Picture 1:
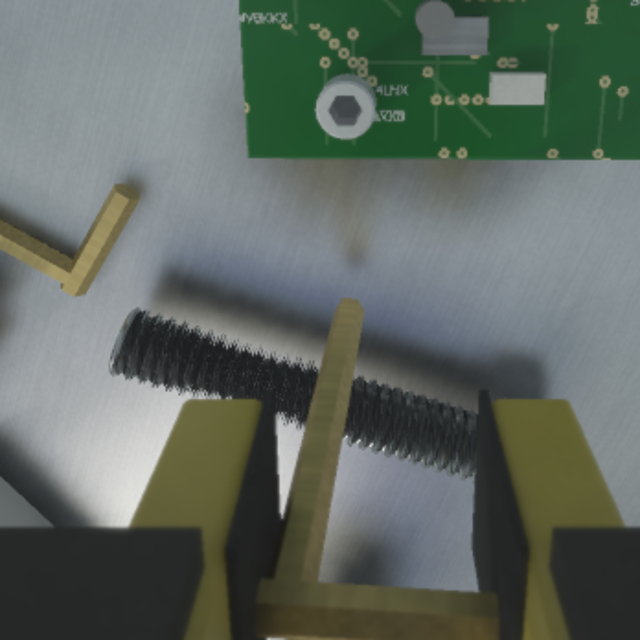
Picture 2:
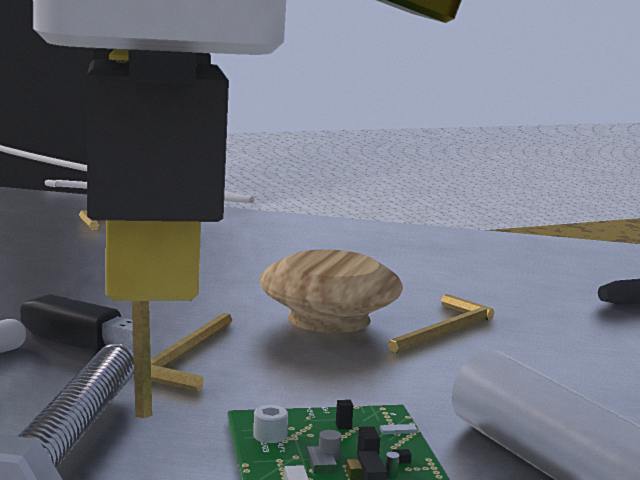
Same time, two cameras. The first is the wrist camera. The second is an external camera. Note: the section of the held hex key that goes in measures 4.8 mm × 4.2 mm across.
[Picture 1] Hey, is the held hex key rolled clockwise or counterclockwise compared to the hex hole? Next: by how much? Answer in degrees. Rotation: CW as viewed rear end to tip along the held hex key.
0 degrees
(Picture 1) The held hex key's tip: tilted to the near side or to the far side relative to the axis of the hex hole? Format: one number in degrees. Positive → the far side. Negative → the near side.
-2
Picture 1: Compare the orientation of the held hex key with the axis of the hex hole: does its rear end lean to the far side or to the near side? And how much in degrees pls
Far side, 2 degrees
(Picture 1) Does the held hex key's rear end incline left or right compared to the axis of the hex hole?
Left
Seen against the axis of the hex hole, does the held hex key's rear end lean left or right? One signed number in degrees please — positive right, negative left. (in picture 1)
-3
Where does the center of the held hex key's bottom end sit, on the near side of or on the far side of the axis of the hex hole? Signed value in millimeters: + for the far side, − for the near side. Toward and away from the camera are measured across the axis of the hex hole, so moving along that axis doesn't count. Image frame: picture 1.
32
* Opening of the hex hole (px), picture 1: x=345, y=110
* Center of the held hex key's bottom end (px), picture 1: x=350, y=308
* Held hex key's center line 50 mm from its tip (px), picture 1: x=293, y=576
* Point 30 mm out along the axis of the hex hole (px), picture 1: x=327, y=167
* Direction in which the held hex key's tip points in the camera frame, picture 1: [0.07, -0.32, 0.94]
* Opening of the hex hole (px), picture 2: x=271, y=411
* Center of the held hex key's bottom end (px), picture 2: x=143, y=415
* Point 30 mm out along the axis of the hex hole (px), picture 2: x=275, y=301
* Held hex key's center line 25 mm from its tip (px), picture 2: x=140, y=320
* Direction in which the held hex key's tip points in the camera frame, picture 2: [-0.01, 0.98, 0.22]
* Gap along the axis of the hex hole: 0 mm
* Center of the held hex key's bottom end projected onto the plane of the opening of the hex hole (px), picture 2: x=143, y=416
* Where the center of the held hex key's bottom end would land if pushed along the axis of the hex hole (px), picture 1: x=350, y=308
